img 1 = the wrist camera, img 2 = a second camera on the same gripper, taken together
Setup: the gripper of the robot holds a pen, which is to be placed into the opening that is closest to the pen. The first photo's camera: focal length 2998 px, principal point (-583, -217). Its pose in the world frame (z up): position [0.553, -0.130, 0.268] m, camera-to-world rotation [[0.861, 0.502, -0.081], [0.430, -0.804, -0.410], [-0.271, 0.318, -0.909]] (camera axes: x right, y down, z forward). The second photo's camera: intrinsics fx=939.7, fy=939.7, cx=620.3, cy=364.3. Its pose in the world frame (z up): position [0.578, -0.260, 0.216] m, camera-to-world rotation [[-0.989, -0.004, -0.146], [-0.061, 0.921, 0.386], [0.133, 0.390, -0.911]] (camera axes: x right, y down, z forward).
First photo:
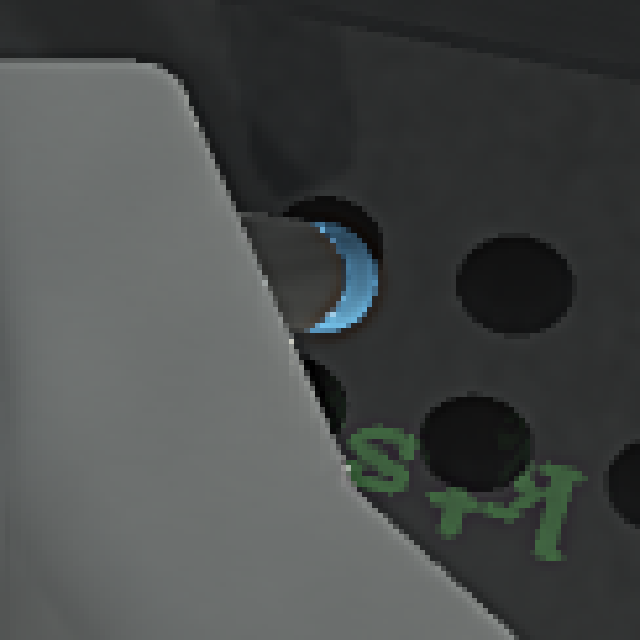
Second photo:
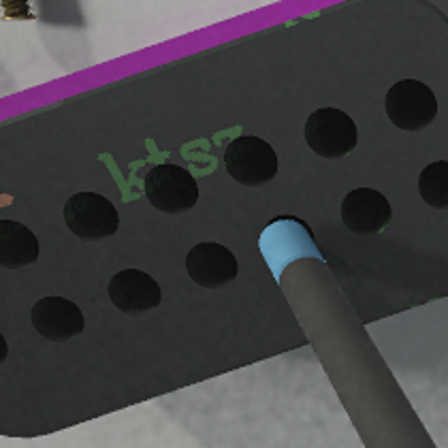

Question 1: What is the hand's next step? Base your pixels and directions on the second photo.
Tilt the pen's rear end 24° to the left and 18° toward the top of the picture, pivoting on its leading end. Move the pen 1 mm toward the bottom of the picture. Then guide it straight in.
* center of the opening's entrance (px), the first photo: (326, 246)
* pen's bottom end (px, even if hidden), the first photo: (325, 277)
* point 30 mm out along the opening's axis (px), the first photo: (328, 466)
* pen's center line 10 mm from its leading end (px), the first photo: (293, 275)
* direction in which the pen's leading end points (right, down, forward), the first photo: [0.48, 0.16, 0.87]
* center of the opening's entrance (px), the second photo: (288, 238)
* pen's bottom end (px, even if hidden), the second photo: (282, 238)
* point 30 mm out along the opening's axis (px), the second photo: (245, 300)
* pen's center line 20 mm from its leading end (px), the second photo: (322, 309)
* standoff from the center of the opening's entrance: 3 mm
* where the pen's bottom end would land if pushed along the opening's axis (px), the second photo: (285, 233)
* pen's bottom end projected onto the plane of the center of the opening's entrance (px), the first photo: (324, 258)
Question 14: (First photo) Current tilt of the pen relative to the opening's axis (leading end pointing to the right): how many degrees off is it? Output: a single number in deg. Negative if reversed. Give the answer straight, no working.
12
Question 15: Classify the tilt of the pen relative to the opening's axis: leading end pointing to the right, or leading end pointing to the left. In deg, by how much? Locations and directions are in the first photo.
12° right
